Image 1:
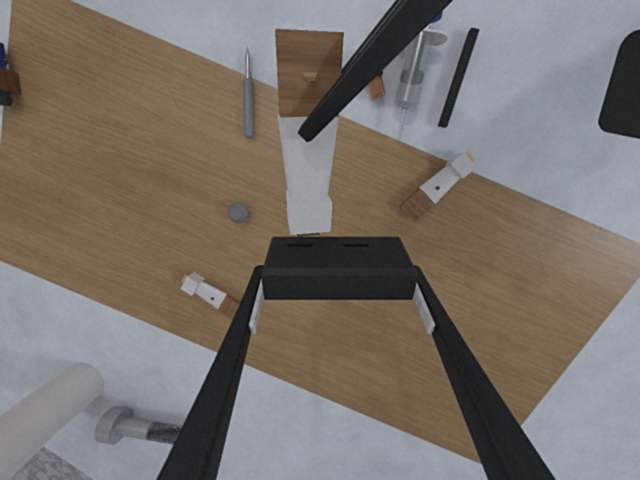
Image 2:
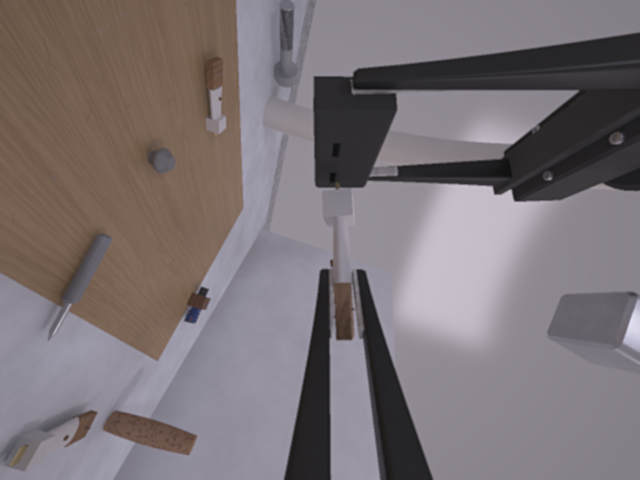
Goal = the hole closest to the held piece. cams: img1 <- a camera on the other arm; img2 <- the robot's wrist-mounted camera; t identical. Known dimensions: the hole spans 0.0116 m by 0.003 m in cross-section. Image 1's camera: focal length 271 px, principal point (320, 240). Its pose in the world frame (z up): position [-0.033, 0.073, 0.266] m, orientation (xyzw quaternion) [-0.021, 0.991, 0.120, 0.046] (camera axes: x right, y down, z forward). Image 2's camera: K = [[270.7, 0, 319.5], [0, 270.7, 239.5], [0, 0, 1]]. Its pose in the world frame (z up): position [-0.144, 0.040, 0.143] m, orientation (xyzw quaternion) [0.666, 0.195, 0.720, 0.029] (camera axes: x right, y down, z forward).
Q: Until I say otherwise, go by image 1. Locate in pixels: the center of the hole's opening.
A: (299, 244)
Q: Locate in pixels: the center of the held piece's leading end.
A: (308, 234)
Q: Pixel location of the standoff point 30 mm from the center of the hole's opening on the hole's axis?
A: (296, 182)
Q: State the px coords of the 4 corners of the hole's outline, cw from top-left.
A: (287, 242), (312, 242), (312, 246), (287, 246)
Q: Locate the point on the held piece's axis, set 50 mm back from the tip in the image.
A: (308, 113)
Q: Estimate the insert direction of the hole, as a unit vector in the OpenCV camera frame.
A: [0.00, 0.85, 0.52]
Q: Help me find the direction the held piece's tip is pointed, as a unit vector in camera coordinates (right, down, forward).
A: [-0.03, 0.84, 0.55]
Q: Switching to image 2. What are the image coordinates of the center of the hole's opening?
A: (332, 178)
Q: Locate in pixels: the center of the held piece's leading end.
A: (337, 186)
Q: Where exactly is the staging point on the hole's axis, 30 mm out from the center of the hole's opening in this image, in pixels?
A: (333, 233)
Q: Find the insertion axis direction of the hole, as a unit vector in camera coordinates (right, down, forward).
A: [0.00, -0.98, 0.22]
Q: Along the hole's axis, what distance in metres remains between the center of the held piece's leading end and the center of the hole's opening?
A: 0.007 m
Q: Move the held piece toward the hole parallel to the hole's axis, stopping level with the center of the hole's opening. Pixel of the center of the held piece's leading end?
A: (337, 174)
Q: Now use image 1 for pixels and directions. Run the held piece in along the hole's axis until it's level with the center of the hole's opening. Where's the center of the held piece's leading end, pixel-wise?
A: (308, 247)
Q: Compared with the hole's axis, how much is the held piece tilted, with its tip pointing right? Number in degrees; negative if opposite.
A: -1
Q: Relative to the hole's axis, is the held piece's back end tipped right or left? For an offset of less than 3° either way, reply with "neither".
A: neither
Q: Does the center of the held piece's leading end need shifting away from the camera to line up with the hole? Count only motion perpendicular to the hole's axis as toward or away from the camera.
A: Yes
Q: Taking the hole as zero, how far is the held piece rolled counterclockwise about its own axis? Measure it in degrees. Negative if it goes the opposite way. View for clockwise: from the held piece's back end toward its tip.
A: 11
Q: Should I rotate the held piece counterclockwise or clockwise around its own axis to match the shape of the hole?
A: Clockwise
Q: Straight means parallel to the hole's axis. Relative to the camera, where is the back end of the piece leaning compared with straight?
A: Toward the camera
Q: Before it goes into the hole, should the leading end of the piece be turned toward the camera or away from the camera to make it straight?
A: toward
